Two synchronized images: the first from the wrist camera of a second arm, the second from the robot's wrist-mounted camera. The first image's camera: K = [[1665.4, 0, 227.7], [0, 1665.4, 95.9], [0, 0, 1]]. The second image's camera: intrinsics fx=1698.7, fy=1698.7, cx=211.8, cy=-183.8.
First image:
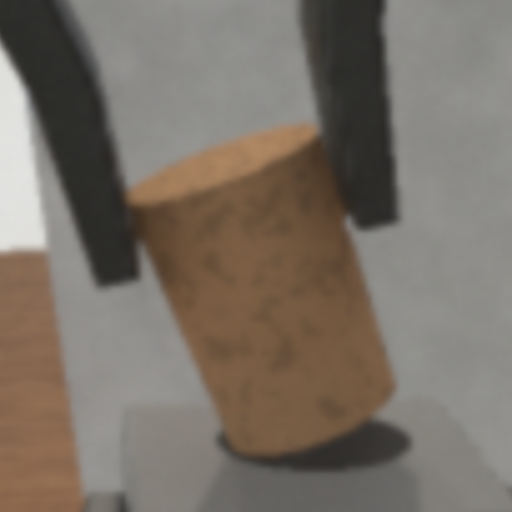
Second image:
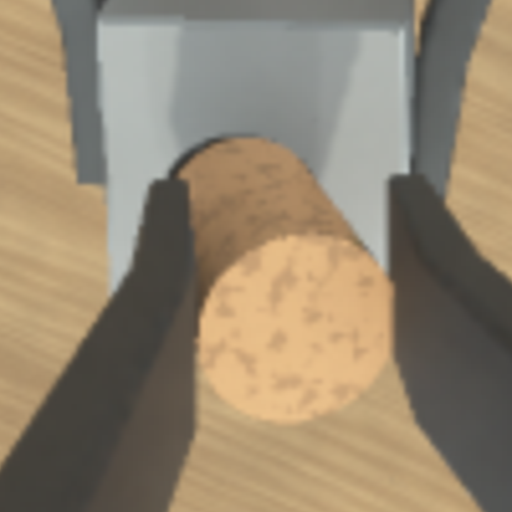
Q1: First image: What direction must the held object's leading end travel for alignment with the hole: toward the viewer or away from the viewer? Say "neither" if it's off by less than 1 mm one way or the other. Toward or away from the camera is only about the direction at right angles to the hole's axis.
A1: Away

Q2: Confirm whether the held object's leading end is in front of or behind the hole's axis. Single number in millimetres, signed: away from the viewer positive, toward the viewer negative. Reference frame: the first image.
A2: -2.3

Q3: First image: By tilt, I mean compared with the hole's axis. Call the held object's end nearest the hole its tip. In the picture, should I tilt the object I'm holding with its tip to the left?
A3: Yes

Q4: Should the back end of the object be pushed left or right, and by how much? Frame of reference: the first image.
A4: Right, 20°

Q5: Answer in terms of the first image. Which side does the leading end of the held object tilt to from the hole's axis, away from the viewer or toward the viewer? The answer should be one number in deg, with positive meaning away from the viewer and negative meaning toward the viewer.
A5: 4

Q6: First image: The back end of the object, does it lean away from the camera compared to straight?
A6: No

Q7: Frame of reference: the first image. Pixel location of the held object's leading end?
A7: [312, 411]

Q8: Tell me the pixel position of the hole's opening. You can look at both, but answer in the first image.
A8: [313, 439]

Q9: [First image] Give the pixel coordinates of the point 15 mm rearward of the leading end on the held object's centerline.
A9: [262, 275]

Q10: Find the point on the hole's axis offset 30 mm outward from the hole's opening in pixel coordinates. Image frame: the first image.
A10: [315, 148]

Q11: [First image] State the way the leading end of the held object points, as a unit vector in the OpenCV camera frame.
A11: [0.34, 0.93, 0.14]

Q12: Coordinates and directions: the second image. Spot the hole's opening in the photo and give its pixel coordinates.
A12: [242, 213]

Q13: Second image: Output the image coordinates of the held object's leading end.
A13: [241, 210]

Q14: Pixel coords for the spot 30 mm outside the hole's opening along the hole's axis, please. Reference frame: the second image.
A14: [201, 352]

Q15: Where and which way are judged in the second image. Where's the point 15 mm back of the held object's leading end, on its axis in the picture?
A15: [271, 271]

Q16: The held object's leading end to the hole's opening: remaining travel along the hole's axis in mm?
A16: 3.6 mm

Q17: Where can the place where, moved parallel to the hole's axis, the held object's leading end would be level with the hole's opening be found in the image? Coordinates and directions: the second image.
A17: [245, 195]

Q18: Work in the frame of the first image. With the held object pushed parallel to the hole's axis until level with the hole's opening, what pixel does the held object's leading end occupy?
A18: [312, 446]
